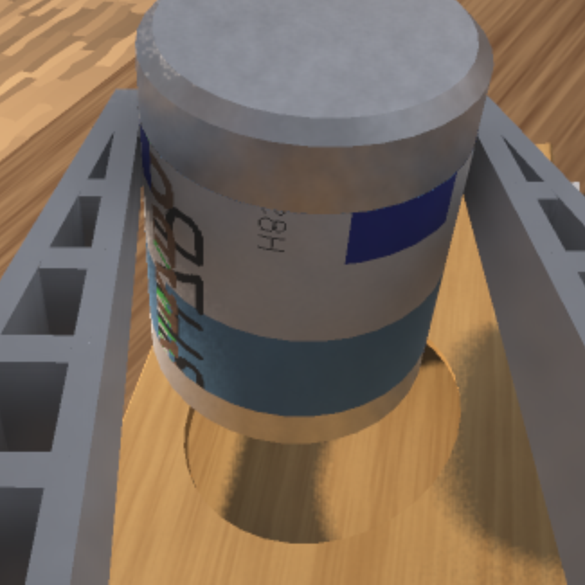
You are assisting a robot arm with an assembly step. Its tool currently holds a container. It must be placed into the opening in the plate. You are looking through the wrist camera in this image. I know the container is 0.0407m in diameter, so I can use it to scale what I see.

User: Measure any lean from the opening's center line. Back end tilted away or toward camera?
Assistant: toward
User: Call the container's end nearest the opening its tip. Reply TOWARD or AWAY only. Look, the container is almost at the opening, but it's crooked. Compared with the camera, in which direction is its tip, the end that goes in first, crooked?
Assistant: AWAY
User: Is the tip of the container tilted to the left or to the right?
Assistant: The tip is tilted to the left.
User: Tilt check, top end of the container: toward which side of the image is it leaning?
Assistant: Right
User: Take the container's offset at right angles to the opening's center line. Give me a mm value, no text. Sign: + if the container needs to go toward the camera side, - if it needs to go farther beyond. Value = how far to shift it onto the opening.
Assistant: 2
